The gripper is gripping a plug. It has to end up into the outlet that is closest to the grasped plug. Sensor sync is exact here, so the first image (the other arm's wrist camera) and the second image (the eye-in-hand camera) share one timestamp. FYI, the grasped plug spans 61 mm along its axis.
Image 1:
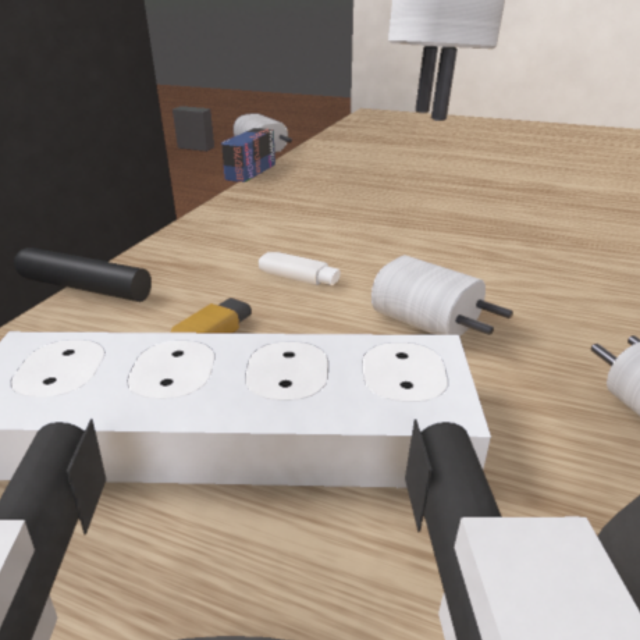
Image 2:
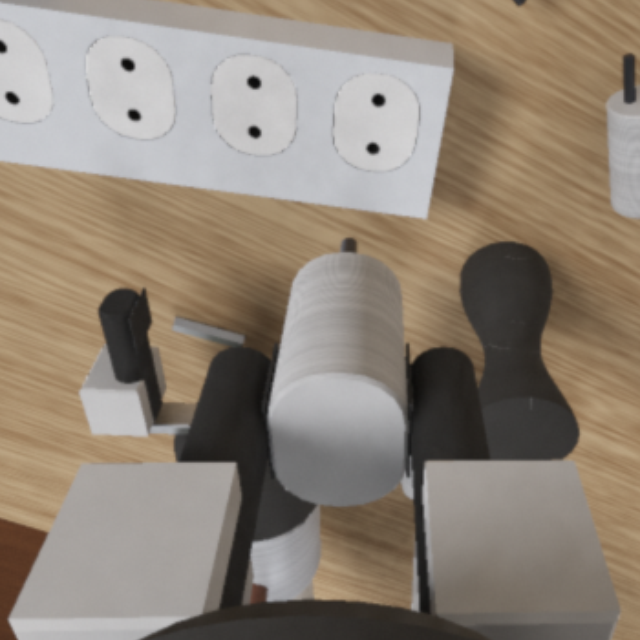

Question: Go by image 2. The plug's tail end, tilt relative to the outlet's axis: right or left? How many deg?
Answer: right, 3 deg
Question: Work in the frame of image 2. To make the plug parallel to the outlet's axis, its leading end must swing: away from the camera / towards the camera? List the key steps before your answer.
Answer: If it were straight, the plug would be seen about 39° from end-on
It's seen about 32° from end-on
Its tail end leans 39 - 32 = 7° towards the camera, so its leading end points away from the camera
Answer: towards
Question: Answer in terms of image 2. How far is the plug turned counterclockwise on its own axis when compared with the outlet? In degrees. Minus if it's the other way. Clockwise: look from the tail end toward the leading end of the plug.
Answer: 6
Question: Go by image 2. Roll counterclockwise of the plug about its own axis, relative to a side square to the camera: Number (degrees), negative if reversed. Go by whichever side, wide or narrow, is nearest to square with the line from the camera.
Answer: 4
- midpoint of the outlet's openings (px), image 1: (404, 369)
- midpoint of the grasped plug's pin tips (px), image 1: (429, 116)
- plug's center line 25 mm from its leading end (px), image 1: (444, 14)
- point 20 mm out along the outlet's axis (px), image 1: (408, 323)
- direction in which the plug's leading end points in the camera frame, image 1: [-0.05, 0.87, 0.49]
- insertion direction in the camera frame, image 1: [0.02, 0.81, 0.58]
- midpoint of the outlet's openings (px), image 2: (375, 125)
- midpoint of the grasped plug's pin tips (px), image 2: (350, 275)
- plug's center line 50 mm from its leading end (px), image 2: (341, 406)
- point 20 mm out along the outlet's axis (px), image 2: (371, 151)
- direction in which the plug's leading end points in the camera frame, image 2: [-0.03, -0.55, 0.83]
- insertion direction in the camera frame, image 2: [0.05, -0.63, 0.77]
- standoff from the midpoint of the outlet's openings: 88.6 mm
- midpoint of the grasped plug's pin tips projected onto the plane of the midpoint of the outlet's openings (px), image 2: (376, 124)
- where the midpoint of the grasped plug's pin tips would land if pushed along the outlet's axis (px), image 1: (404, 369)
